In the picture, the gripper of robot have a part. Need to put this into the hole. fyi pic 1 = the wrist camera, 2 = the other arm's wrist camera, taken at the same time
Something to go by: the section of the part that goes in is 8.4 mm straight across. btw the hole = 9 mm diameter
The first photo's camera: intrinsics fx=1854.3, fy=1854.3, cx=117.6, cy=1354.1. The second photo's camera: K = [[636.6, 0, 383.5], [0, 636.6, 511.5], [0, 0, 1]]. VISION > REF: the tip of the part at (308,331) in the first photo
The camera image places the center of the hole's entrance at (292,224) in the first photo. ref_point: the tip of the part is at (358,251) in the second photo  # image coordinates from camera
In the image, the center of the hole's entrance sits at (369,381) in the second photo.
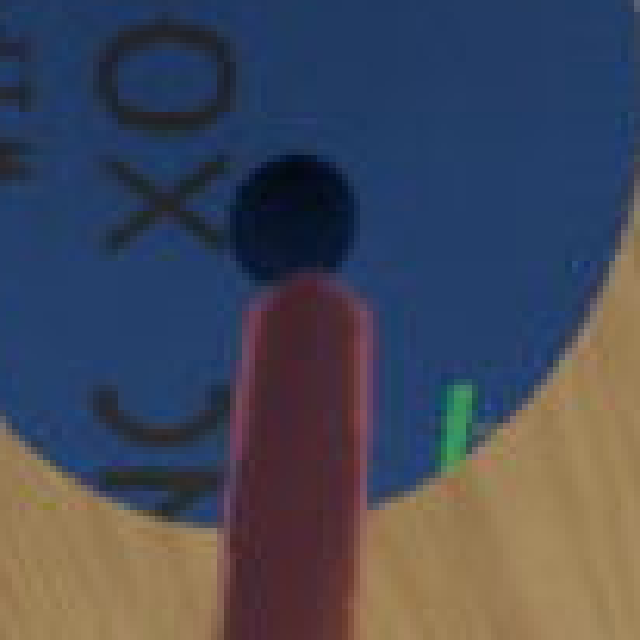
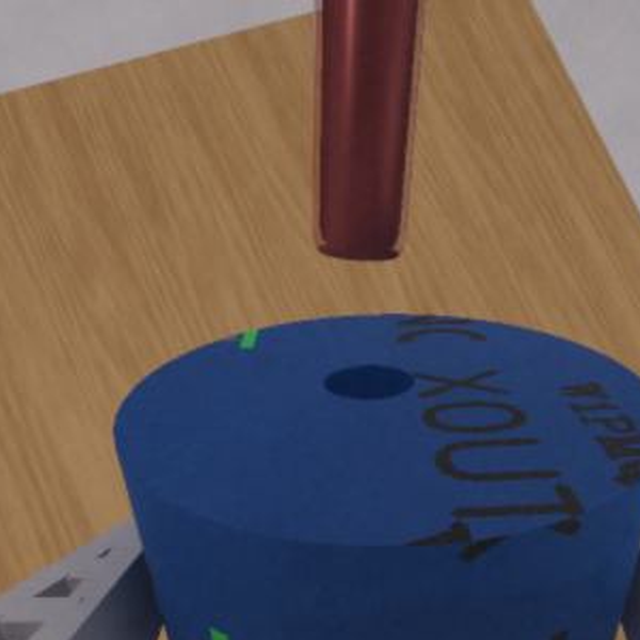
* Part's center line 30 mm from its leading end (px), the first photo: (289,593)
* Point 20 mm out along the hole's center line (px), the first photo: (305,374)
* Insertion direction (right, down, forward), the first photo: [0.01, -0.82, 0.57]
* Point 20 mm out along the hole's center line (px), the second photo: (363,148)
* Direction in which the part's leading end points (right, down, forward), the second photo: [-0.07, 0.83, 0.55]
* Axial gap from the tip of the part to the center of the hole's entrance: 12 mm
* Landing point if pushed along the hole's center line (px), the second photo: (362,376)
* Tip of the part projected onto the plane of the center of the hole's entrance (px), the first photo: (300,245)
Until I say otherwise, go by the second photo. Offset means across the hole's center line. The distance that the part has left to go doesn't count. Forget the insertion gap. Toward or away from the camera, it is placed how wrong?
Too far away from the camera
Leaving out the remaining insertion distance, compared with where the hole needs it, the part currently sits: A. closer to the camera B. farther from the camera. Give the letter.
B
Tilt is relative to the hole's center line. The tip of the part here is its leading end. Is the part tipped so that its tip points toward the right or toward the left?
Its tip points toward the left.
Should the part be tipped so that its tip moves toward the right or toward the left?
Its tip should move toward the right.
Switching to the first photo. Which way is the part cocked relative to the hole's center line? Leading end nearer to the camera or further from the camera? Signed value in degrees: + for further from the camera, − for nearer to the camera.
1
